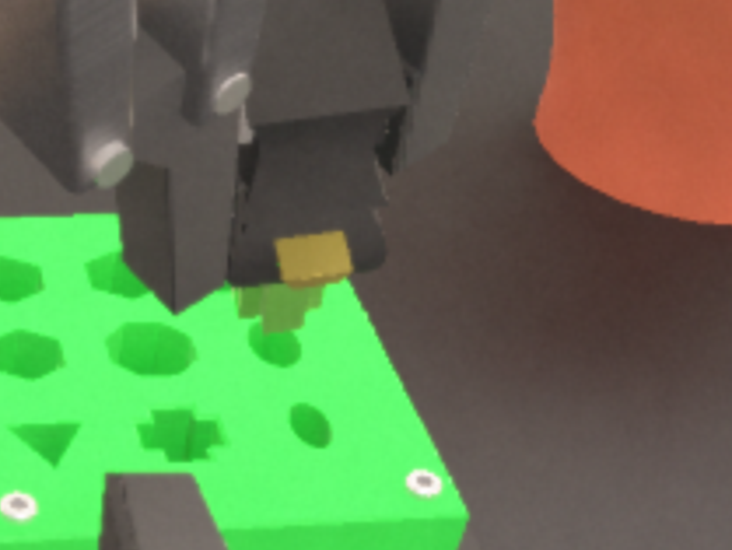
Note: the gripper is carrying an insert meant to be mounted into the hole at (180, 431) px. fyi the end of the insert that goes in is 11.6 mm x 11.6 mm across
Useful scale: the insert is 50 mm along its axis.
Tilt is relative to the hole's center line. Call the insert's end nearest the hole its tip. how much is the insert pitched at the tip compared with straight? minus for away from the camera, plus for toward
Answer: -21°

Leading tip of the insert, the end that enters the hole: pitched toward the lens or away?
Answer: Away

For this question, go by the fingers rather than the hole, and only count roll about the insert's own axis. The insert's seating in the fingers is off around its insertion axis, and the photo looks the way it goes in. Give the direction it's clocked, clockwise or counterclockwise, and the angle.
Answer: clockwise, 29°

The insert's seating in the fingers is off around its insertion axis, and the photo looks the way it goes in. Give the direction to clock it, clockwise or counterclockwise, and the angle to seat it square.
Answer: counterclockwise, 29°

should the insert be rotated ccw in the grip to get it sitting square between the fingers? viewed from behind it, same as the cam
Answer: yes

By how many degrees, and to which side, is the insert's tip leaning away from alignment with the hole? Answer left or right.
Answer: 3 degrees, right

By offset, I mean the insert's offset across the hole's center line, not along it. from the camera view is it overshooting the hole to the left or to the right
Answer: to the right

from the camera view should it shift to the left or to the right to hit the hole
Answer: to the left
